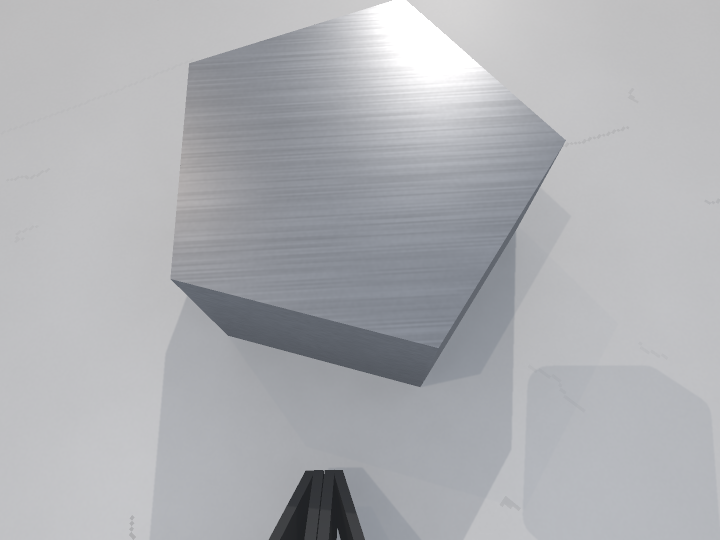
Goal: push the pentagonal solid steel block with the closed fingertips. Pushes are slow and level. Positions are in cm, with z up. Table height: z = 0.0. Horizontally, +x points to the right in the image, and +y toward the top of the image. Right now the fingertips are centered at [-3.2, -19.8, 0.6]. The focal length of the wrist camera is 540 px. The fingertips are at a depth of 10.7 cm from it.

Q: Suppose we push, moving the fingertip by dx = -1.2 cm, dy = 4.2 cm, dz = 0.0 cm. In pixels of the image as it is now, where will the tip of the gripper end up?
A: [277, 293]

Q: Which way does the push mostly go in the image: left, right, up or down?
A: up

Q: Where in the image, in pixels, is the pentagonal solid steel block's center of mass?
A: [355, 202]

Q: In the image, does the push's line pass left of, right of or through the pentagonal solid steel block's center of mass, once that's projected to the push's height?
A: Left of it

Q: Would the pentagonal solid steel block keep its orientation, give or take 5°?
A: No.
